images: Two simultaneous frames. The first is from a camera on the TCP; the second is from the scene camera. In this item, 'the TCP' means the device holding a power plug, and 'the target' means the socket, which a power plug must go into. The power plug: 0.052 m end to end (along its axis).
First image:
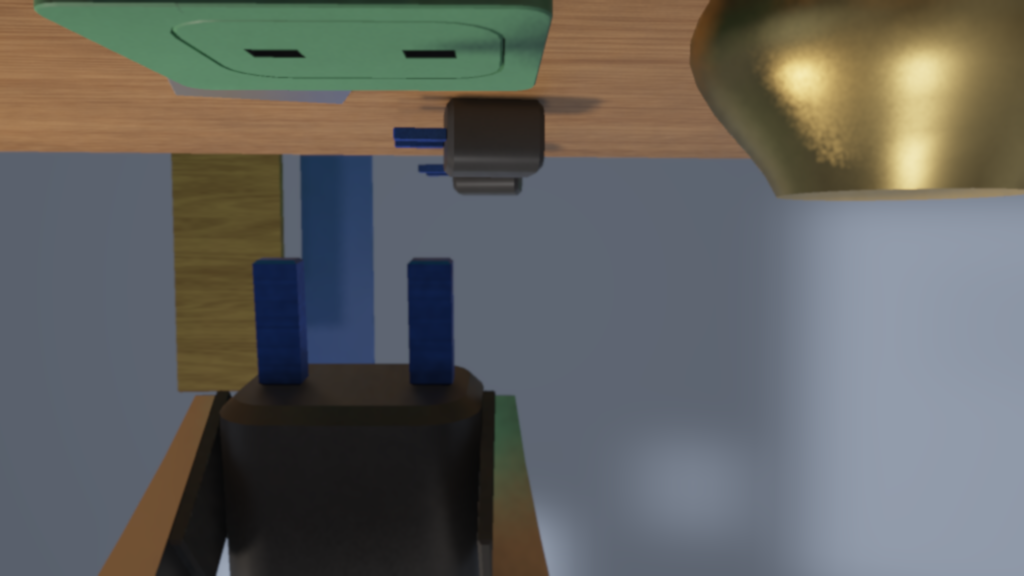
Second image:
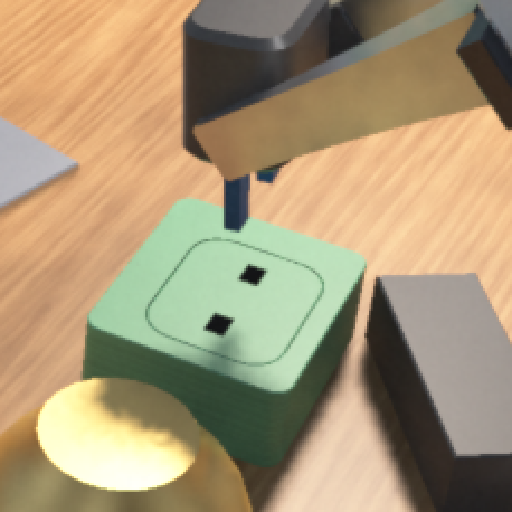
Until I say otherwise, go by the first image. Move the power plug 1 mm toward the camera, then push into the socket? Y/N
No. That move goes the wrong way. Tilt the power plug's back end 6 degrees toward the camera, pivoting on its tip. Shift the power plug 1 mm away from the camera. Then slide it straight in.
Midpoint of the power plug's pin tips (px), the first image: (354, 258)
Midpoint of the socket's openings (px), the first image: (352, 54)
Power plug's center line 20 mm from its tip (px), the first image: (358, 392)
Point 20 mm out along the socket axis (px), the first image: (354, 194)
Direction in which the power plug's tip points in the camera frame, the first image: [0.00, -0.99, -0.17]
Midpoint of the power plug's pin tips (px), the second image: (252, 200)
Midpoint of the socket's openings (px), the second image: (236, 299)
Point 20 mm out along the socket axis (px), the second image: (245, 232)
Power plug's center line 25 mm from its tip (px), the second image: (254, 107)
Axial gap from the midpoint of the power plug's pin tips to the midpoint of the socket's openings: 29 mm
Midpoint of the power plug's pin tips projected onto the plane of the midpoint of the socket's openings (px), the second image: (238, 299)
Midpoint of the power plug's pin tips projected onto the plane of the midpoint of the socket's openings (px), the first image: (351, 53)
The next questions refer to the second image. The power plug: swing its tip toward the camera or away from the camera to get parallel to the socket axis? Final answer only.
Away
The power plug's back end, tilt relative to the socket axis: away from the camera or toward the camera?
Away
